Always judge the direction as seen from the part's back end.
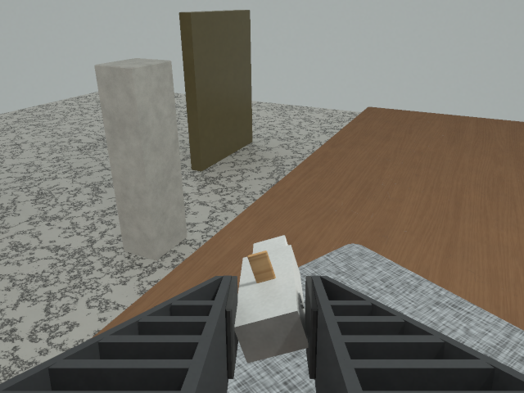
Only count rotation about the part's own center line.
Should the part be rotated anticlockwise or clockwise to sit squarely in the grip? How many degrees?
Clockwise, 16.9°

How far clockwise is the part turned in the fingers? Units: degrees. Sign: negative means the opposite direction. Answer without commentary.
-16.9
